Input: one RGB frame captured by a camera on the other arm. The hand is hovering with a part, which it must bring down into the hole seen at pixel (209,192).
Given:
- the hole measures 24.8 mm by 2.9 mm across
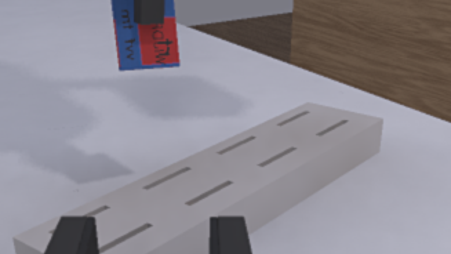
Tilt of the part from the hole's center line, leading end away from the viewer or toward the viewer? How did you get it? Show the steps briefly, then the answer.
If it were straight, the part would be seen about 75° from end-on
It's seen about 93° from end-on
Its tail end leans 93 - 75 = 18° away from the viewer, so its leading end points toward the viewer
Final answer: Toward
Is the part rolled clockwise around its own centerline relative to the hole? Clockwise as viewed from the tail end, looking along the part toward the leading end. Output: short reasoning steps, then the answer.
Across its leading end, its midline runs from (120, 70) to (179, 66)
Matched to the hole, that would run from (126, 69) to (172, 67)
So it's rolled about 22° clockwise
Final answer: Yes
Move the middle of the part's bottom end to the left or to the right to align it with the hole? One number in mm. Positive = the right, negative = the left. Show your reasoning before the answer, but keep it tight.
Leading end at (150, 68), hole at (209, 192)
Gap along the axis ≈ 37.1 mm
Pushed straight in, it lands at (156, 160)
Its miss has a component of 52.2 px to the left
Scale that way ≈ 2.6 px/mm
Offset = 52.2 / 2.6 = 20.1 mm
Final answer: 20.1
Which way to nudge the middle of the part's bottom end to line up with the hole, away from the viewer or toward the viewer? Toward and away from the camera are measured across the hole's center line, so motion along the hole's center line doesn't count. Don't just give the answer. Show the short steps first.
Leading end at (150, 68), hole at (209, 192)
Gap along the axis ≈ 37.1 mm
Pushed straight in, it lands at (156, 160)
Its miss has a component of 34.0 px away from the viewer
Scale that way ≈ 1.06 px/mm
Offset = 34.0 / 1.06 = 32.1 mm
Final answer: Toward
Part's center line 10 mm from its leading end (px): (147, 41)
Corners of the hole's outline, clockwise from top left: (183, 203), (228, 180), (234, 182), (190, 205)
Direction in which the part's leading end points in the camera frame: [0.09, 0.97, 0.22]
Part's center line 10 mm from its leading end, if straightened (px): (148, 41)
